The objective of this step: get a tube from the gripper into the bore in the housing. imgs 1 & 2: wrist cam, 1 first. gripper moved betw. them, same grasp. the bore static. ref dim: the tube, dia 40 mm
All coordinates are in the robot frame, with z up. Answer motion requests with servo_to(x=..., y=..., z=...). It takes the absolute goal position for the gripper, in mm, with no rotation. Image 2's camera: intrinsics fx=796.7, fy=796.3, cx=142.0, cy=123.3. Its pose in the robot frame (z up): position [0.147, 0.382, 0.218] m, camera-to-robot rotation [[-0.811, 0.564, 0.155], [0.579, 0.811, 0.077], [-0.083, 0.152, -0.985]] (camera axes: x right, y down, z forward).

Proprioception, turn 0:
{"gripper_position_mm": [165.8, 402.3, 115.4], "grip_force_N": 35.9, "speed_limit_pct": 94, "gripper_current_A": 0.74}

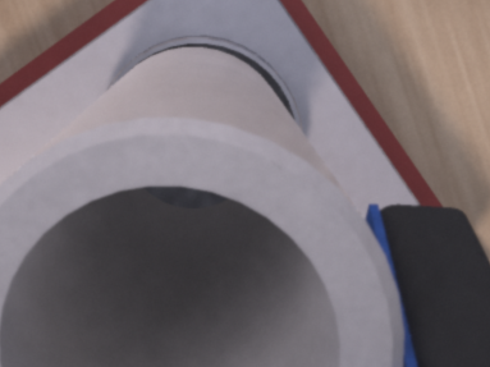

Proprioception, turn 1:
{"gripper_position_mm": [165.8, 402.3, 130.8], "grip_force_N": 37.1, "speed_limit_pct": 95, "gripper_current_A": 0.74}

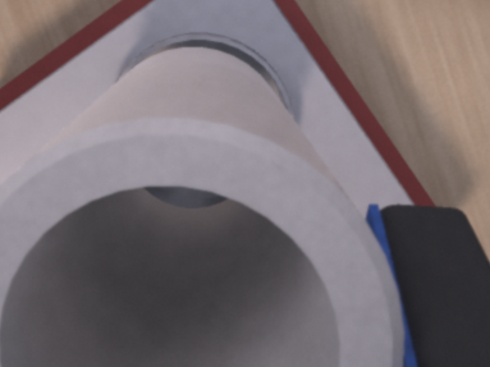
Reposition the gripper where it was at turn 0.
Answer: servo_to(x=165.8, y=402.3, z=115.4)
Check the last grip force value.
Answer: 37.1 N
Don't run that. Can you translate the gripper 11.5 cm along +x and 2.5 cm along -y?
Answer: servo_to(x=280.8, y=377.3, z=130.8)
